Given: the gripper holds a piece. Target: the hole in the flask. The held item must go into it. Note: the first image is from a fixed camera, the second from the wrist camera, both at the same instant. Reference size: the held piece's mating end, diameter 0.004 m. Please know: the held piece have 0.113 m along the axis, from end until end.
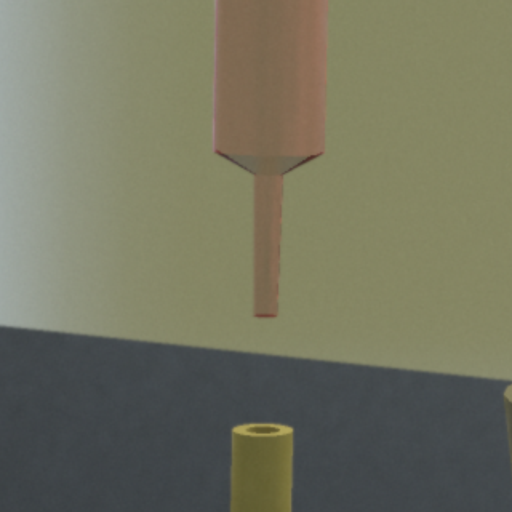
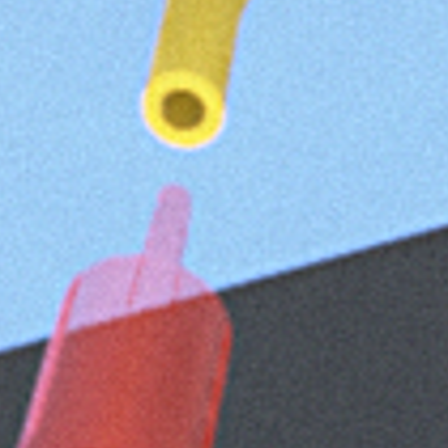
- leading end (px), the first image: [265, 315]
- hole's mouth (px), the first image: [262, 429]
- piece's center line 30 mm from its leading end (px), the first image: [269, 92]
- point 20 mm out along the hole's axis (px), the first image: [266, 283]
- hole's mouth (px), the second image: [182, 110]
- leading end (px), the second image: [176, 199]
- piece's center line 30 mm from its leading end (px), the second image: [133, 381]
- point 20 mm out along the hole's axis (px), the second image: [161, 216]
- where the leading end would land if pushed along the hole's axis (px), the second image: [192, 117]
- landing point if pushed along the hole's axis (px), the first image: [262, 431]
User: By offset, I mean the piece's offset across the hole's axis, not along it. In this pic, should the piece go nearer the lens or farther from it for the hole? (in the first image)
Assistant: Farther
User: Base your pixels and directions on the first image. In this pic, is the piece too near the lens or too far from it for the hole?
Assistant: Too near
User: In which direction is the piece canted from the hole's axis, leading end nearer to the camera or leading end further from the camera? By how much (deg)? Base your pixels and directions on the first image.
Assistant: nearer, 1°
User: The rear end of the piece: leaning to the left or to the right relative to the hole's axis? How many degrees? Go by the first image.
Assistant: 0°
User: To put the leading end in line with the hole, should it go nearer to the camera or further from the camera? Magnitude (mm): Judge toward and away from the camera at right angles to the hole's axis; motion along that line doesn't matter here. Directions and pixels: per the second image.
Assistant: nearer, 0.5 mm
